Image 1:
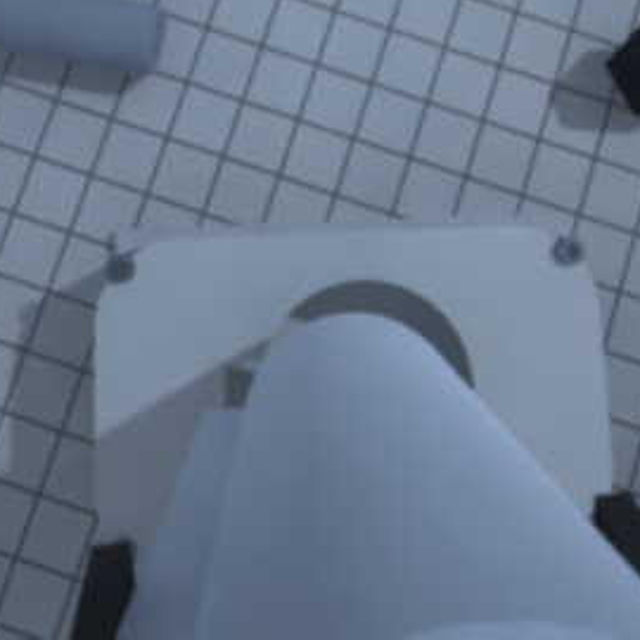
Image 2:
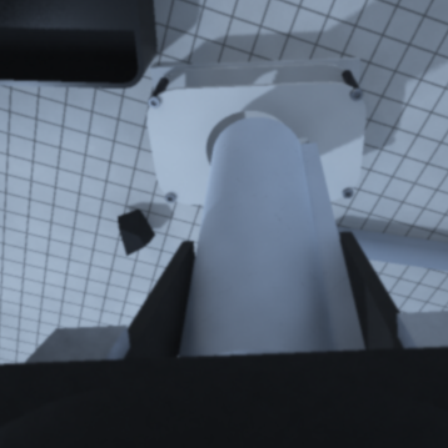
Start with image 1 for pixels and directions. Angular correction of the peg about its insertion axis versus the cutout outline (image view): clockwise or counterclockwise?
clockwise
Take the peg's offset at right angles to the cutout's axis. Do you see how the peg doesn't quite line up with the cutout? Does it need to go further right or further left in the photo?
It needs to go further right.
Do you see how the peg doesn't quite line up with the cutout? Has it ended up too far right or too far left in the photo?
It's ended up too far left.
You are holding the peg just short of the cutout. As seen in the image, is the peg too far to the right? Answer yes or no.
No
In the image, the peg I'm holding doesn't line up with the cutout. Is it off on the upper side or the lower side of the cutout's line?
lower
